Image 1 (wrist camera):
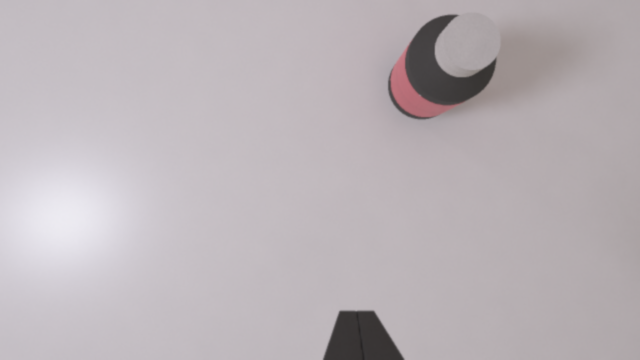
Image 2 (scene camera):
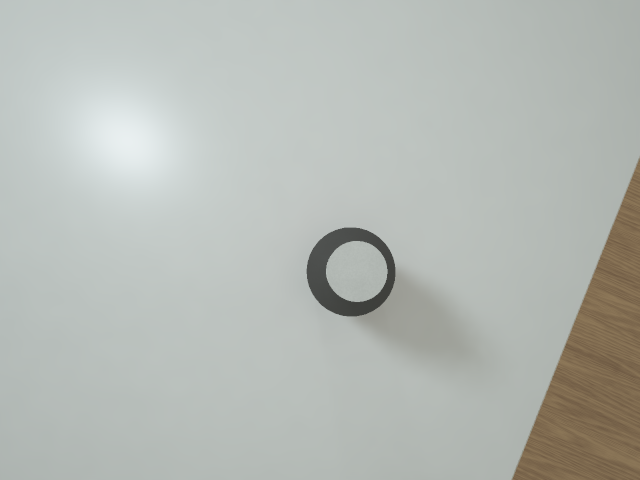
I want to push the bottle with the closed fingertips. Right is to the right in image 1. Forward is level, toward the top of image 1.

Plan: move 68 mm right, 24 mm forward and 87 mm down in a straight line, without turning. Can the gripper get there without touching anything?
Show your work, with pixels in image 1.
Path of the gripper's tip: (355, 322) to (502, 207)
Height above the table: 241 mm to 154 mm
Nothing is in the way.
Answer: Yes.
